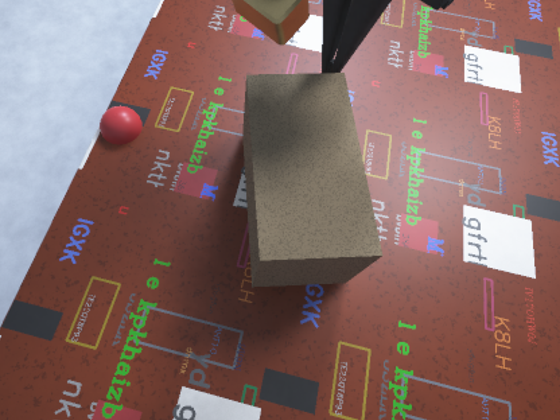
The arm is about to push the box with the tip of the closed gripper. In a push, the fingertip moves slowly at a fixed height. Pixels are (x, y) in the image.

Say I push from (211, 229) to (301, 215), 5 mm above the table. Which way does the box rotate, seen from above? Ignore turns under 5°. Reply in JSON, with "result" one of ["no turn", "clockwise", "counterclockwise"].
{"result": "counterclockwise"}
